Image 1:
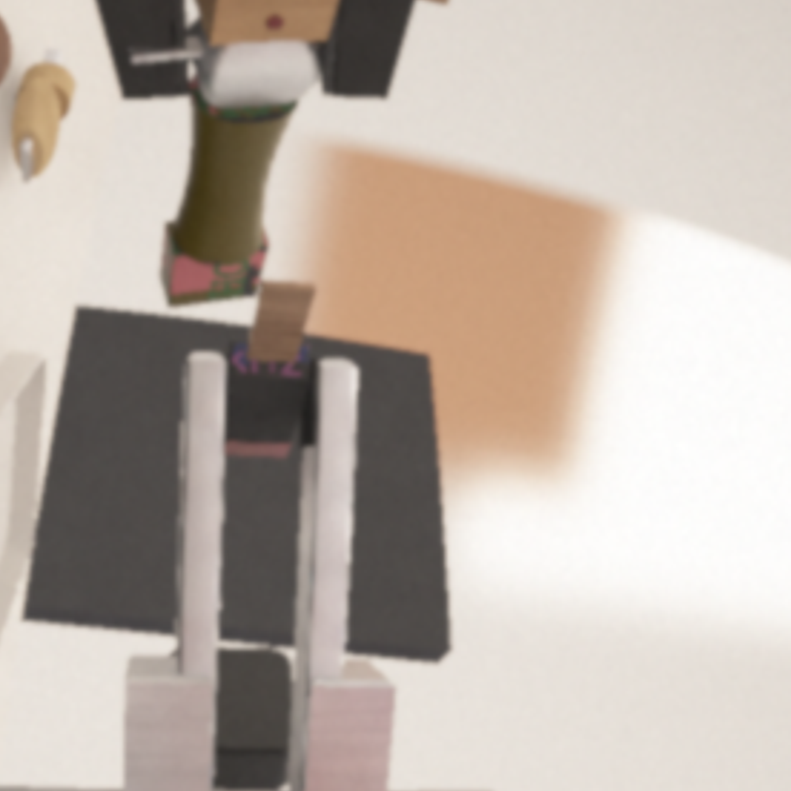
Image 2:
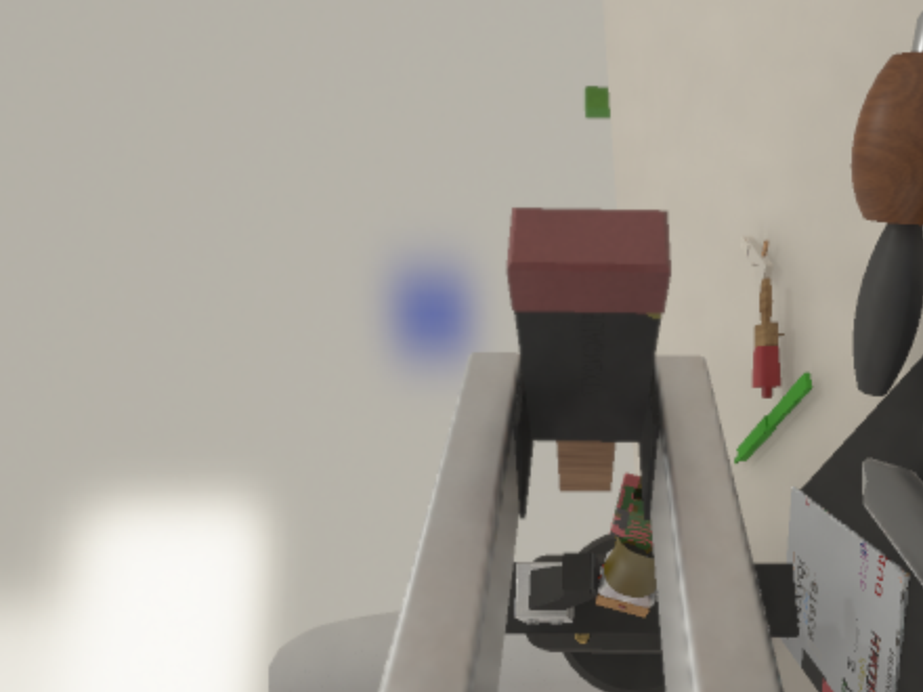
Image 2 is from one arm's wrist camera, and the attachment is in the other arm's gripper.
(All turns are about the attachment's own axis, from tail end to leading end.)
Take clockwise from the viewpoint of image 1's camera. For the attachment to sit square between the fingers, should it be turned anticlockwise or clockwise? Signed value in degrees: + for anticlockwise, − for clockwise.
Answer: -13

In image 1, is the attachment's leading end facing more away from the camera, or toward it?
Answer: Away

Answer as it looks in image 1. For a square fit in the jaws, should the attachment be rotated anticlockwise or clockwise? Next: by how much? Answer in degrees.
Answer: Clockwise, 13 degrees
